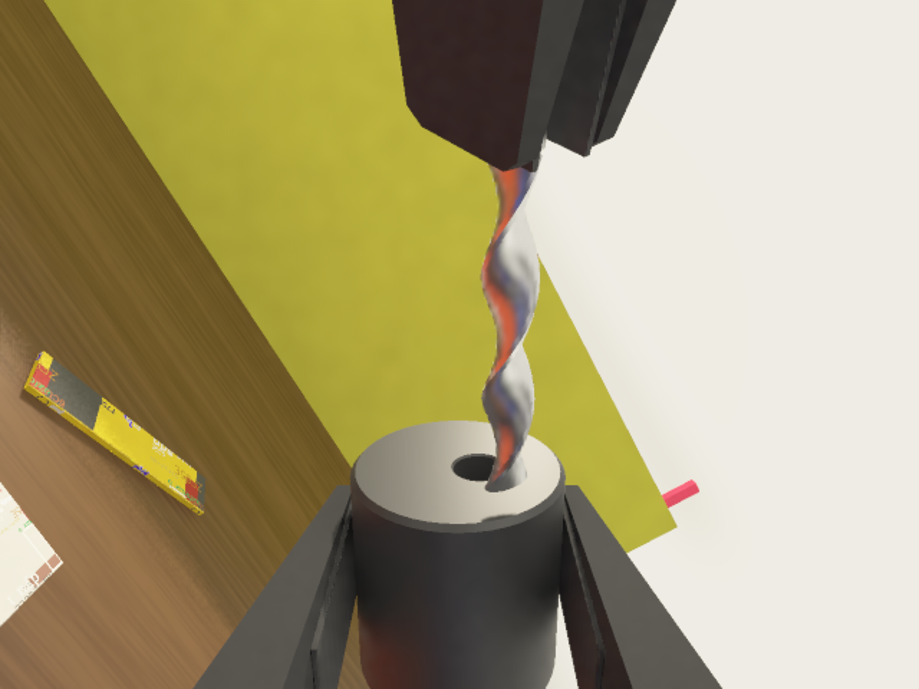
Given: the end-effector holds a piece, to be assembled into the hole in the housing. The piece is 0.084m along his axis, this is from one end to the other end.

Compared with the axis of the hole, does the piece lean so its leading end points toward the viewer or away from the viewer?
away

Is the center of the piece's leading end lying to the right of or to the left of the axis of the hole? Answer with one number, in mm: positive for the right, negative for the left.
+4

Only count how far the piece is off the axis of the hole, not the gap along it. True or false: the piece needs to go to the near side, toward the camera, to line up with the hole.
False
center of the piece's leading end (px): [506, 481]
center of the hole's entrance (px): [479, 466]
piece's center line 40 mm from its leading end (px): [511, 208]
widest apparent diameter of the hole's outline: 51 px
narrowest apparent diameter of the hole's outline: 26 px
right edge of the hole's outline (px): [504, 467]
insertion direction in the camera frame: [0.00, 0.96, 0.29]
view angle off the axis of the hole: 61°
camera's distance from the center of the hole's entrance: 10.1 cm
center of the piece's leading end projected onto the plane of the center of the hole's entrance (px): [505, 498]
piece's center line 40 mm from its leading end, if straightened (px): [513, 192]
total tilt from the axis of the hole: 13°
